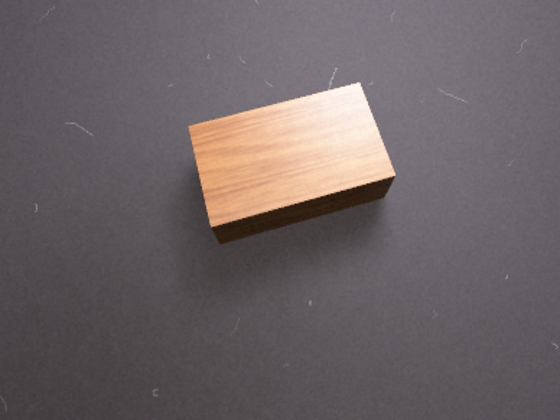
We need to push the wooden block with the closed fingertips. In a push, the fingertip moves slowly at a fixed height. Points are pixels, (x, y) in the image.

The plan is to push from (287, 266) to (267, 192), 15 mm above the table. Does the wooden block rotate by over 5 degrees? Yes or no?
Yes
